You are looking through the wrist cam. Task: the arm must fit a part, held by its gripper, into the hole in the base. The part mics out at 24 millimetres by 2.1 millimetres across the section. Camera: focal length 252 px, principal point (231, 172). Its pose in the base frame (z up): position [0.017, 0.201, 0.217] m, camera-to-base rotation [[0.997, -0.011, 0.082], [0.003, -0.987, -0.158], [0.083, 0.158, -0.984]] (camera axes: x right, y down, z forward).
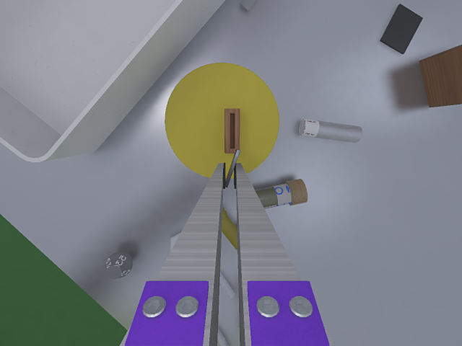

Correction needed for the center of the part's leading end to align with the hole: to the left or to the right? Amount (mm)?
Right, 0.8 mm
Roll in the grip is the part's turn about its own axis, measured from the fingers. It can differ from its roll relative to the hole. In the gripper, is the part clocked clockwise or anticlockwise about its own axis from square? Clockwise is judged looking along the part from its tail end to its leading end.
Clockwise
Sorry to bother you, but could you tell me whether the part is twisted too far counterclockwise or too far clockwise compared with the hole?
Clockwise
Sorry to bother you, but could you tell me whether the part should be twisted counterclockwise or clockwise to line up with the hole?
Counterclockwise
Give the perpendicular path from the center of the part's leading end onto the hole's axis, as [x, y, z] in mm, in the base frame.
[0.8, 24.5, 0.0]
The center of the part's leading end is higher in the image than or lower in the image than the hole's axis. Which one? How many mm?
Lower, 24.5 mm
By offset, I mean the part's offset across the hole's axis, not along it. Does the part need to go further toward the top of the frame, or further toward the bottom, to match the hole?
Further toward the top
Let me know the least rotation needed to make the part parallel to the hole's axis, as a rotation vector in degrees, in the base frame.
[4, 5, 0]
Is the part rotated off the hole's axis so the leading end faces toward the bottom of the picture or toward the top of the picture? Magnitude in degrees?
Down, 4°
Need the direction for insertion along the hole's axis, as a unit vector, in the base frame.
[0.00, 0.00, -1.00]
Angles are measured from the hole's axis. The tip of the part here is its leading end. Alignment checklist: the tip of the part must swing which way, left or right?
left
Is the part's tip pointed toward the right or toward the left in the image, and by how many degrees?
Toward the right, 5°
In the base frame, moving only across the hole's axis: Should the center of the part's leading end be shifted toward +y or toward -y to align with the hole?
+y
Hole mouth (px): (232, 131)
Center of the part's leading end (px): (232, 165)
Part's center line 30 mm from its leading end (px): (232, 168)
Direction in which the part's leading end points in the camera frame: [0.00, -0.09, 1.00]
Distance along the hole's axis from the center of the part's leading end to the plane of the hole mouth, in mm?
Can't tell exactly when looking along the axis: roughly 0 to 13 mm. A side view would settle it.
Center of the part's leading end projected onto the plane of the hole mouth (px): (231, 164)
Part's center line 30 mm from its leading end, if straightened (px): (236, 171)
